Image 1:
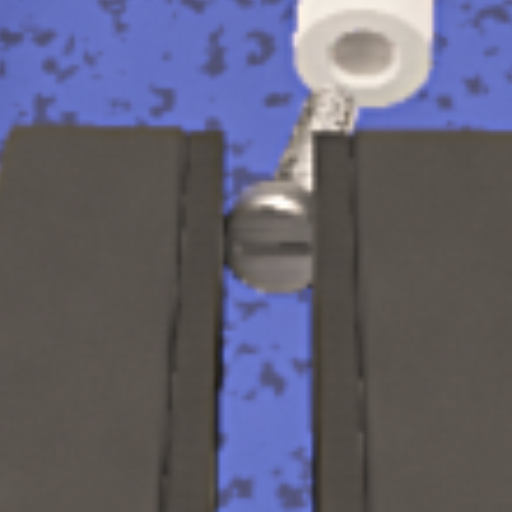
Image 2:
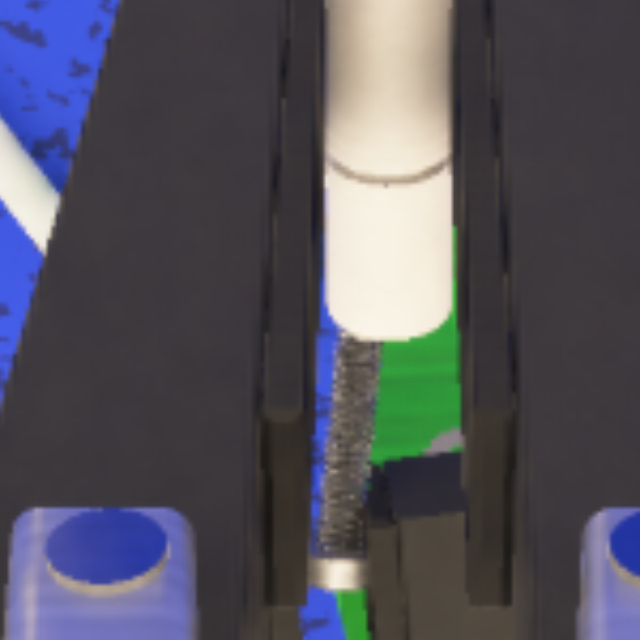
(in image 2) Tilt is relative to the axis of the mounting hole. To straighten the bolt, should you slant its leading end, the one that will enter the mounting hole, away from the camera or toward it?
toward
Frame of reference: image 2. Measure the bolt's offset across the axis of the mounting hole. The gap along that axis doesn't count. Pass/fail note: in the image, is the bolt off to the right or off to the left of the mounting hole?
Off to the left
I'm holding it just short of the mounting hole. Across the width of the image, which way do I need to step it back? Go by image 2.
To the right.
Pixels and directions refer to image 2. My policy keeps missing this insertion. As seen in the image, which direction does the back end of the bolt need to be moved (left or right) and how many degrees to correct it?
Right, 6.3 degrees
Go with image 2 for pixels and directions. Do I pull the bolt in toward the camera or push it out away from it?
Pull it in toward the camera, 1.1 mm.
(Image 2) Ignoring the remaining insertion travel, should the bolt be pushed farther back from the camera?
No.
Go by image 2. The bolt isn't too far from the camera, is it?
Yes, it is.
